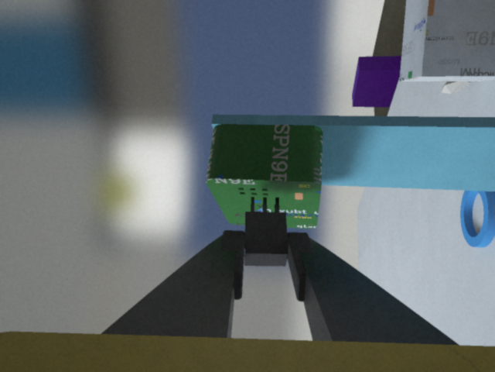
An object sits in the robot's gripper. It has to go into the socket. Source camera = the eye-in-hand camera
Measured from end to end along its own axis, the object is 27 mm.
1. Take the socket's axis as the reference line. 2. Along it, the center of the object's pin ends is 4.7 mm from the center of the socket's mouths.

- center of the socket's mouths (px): (253, 191)
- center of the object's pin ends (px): (264, 201)
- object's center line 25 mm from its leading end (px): (265, 255)
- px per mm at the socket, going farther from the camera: 0.9
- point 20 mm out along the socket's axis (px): (249, 236)
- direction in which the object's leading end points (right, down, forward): [0.01, -0.80, 0.59]
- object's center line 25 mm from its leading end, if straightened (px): (259, 260)
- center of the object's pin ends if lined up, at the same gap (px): (252, 202)
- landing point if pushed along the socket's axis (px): (265, 191)

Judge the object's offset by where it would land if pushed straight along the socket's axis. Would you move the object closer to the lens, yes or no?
No

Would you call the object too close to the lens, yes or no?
Yes

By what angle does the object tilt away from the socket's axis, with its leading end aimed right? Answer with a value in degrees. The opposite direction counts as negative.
-5

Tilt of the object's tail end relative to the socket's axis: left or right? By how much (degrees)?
right, 5°

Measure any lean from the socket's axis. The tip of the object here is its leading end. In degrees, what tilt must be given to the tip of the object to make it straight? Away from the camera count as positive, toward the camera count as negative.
-14°

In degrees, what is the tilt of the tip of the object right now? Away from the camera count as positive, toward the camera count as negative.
+14°

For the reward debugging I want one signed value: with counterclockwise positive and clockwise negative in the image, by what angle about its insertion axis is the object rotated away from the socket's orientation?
-7°
